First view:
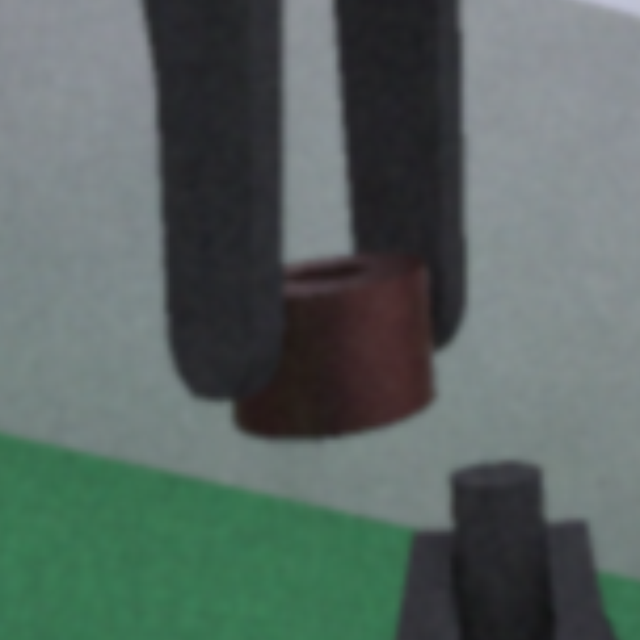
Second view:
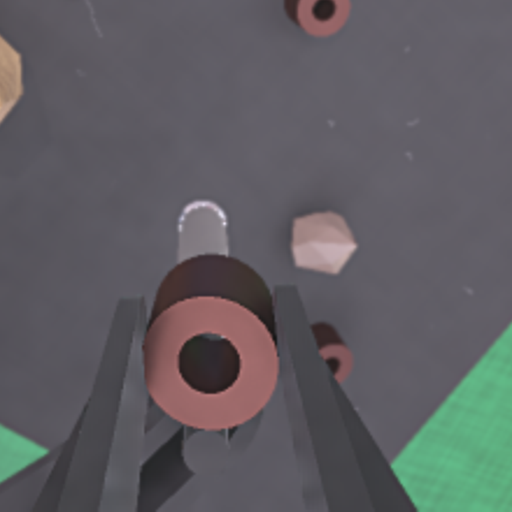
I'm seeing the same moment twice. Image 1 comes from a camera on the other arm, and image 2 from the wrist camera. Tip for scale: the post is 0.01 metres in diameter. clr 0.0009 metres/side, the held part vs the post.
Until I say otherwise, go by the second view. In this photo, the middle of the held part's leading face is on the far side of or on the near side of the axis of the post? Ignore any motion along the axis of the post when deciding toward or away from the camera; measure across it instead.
Near side
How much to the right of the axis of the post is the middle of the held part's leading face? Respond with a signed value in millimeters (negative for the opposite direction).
2
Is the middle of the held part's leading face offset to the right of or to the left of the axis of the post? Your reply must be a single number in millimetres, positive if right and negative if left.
2
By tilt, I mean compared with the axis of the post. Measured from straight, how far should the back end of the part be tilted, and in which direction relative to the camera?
2.7°, toward the camera
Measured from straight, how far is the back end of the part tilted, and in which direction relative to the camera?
2.7°, away from the camera
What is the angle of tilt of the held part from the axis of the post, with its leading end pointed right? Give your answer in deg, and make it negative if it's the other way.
4.5
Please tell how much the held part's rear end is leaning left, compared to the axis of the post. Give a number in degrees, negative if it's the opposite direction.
4.5
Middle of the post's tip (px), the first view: [495, 473]
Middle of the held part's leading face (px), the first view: [336, 408]
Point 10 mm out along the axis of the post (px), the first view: [489, 373]
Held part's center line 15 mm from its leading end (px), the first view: [326, 286]
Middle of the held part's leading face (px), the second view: [214, 312]
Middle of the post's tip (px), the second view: [205, 452]
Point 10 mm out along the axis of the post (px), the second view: [206, 489]
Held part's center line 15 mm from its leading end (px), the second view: [209, 357]
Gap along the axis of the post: 3 mm
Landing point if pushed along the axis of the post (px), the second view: [213, 304]
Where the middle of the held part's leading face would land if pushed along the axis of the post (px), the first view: [337, 433]
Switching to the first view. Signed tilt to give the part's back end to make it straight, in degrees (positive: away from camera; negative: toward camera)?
+4.9°
